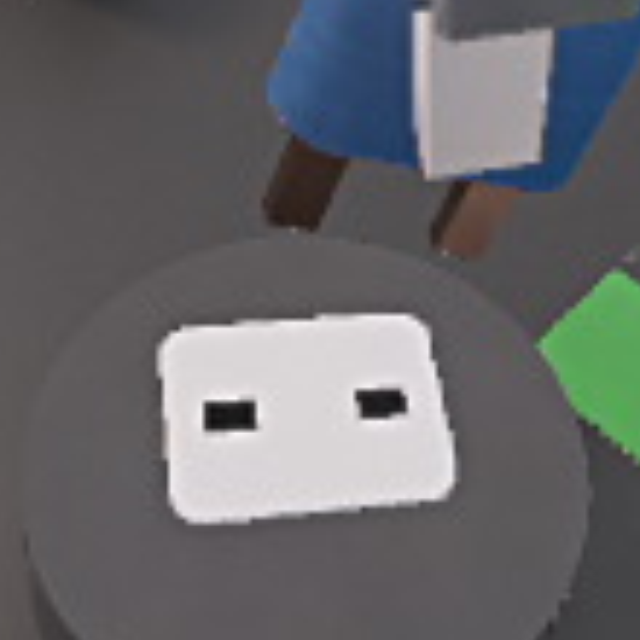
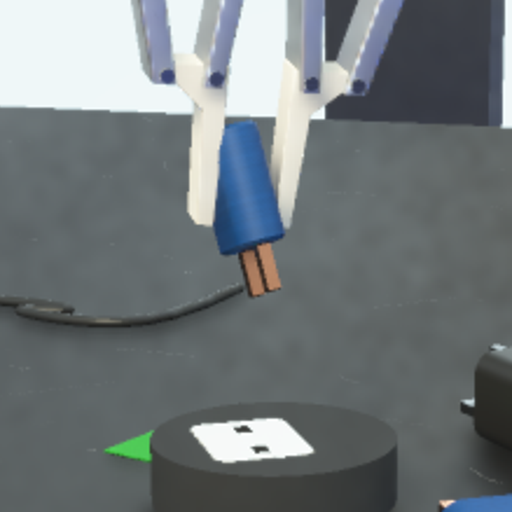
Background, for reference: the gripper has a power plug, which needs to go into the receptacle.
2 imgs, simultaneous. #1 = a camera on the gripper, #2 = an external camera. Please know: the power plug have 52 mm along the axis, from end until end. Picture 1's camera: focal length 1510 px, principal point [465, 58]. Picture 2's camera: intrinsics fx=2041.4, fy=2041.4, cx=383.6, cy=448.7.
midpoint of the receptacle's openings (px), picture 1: [306, 409]
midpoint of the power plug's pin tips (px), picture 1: [371, 234]
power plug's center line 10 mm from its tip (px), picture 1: [403, 171]
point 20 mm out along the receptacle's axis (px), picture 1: [318, 326]
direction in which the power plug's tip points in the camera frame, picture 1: [-0.40, 0.80, 0.45]
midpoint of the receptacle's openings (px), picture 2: [251, 439]
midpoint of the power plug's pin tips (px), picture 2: [265, 293]
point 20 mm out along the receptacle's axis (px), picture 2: [250, 379]
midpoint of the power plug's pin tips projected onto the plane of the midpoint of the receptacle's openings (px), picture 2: [266, 434]
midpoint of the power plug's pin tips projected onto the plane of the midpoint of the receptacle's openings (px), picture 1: [336, 443]

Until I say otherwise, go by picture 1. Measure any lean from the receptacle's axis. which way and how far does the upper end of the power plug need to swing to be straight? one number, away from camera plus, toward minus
-14°

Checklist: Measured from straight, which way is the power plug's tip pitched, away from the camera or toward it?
The tip is pitched 14° toward the camera.

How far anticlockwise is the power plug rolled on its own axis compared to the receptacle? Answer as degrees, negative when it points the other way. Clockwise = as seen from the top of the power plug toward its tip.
0

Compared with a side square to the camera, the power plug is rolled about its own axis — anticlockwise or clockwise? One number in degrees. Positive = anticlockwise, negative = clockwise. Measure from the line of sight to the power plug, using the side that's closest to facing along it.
+28

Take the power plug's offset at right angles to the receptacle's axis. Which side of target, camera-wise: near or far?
Near.

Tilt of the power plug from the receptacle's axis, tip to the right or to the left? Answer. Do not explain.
left

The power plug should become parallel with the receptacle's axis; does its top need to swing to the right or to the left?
left

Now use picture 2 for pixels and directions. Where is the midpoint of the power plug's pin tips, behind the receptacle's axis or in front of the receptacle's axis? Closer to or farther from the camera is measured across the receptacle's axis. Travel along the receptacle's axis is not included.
behind

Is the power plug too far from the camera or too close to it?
Too far from the camera, by 4.9 mm.
